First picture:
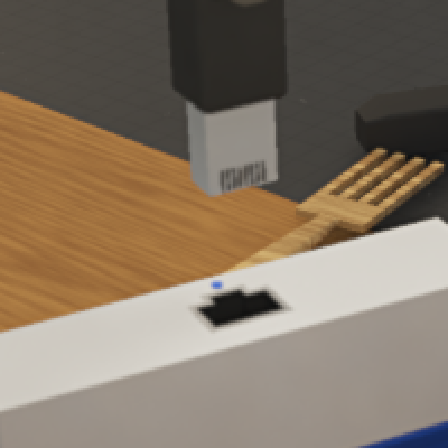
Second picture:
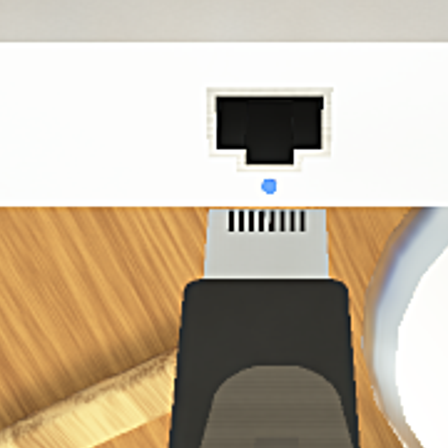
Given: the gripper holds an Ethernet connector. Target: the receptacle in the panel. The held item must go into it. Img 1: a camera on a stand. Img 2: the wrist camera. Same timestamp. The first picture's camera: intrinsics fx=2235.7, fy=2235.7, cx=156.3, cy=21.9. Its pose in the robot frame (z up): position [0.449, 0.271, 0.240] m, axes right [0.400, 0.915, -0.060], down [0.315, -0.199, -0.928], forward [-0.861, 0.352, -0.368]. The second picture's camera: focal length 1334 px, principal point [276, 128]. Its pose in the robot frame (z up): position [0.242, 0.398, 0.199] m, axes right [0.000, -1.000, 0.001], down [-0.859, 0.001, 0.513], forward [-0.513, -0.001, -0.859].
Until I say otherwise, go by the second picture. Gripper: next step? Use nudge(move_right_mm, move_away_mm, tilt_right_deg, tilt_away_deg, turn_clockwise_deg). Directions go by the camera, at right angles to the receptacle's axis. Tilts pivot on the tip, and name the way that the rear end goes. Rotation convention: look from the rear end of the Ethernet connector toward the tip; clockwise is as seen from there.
nudge(0.1, 0.0, 0, 0, 0)
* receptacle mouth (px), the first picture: [240, 308]
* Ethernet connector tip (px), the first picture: [234, 181]
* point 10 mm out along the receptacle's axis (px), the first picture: [237, 252]
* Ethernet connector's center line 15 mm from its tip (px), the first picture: [229, 92]
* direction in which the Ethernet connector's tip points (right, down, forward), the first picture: [0.06, 0.93, 0.37]
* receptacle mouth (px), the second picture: [269, 122]
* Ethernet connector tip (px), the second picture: [267, 235]
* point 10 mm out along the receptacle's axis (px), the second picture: [269, 169]
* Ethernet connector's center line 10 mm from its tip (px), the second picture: [266, 296]
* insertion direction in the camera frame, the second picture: [0.00, -0.51, 0.86]
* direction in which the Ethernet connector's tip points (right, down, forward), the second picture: [0.00, -0.51, 0.86]
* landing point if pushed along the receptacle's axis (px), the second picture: [268, 122]
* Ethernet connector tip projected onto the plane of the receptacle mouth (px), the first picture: [241, 308]
